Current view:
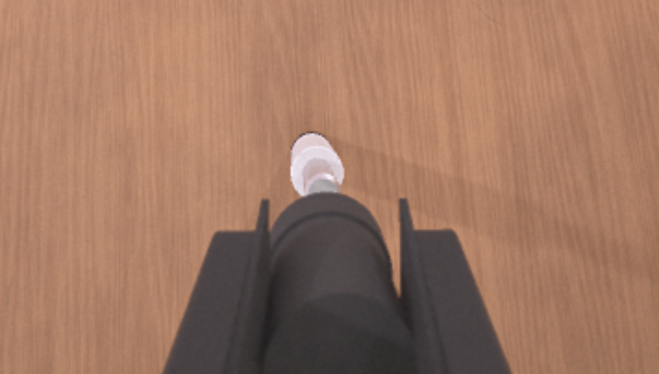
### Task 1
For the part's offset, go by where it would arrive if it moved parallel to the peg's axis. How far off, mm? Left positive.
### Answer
2.4 mm
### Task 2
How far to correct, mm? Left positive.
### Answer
-2.4 mm
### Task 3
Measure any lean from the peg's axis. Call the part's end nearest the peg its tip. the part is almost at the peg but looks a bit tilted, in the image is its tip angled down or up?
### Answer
its tip is angled up.
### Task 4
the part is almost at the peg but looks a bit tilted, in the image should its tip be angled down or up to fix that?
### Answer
its tip should be angled down.
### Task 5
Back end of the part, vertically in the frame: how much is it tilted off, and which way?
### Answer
9.2°, down
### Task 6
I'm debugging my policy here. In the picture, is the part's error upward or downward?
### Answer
Upward
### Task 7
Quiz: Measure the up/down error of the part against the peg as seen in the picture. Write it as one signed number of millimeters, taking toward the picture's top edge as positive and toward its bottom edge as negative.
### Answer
+0.9 mm
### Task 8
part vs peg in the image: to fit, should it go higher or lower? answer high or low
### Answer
low
